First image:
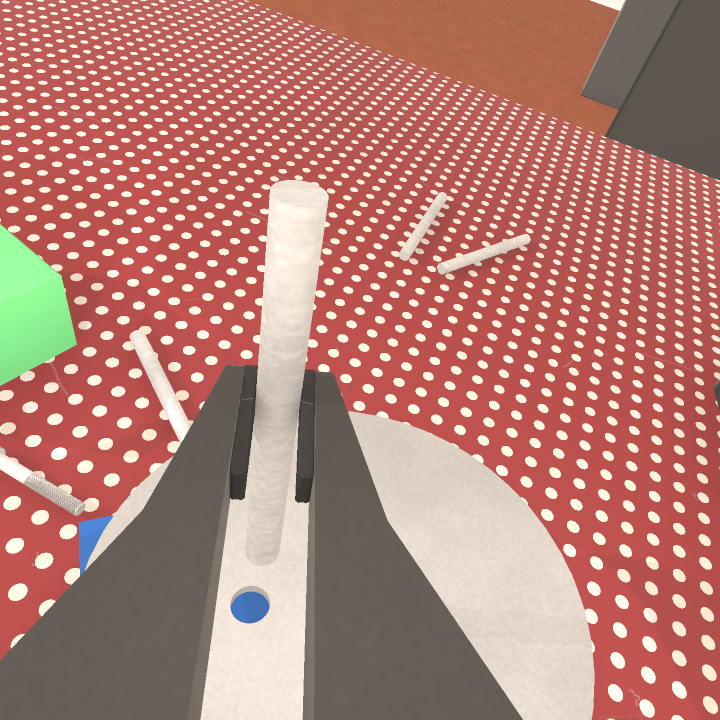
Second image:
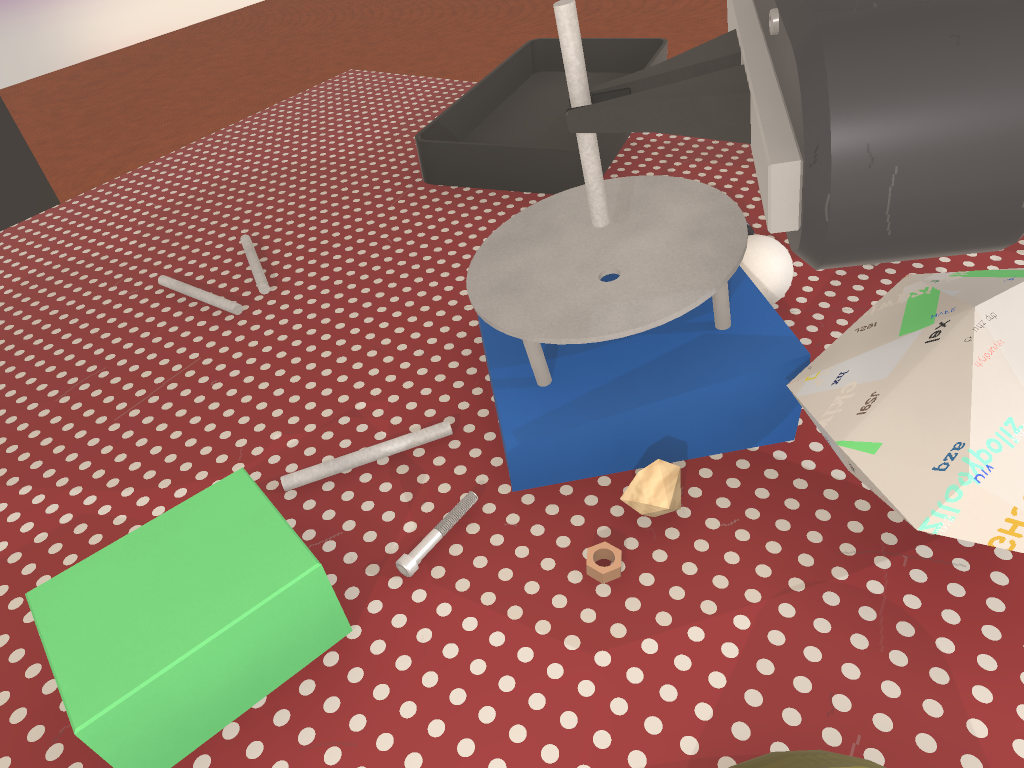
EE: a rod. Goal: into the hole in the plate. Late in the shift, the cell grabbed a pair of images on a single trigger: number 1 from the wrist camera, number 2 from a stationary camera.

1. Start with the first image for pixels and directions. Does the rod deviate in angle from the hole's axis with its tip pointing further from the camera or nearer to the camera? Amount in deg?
2° further
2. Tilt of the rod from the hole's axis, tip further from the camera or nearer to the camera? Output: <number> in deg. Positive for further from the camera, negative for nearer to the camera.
2
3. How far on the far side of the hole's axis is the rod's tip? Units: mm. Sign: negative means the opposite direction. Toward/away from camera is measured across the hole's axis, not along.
-1
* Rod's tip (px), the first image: (262, 550)
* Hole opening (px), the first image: (250, 604)
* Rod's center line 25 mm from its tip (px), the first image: (273, 446)
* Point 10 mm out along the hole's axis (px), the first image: (251, 573)
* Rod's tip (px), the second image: (601, 222)
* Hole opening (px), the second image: (609, 275)
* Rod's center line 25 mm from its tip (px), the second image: (587, 141)
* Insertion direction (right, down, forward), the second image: [0.27, 0.72, 0.65]
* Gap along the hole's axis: 18 mm
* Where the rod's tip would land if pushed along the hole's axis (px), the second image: (611, 272)
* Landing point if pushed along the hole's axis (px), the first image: (258, 607)
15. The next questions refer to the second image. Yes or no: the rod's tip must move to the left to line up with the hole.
Yes
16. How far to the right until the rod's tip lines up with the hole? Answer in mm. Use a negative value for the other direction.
-1
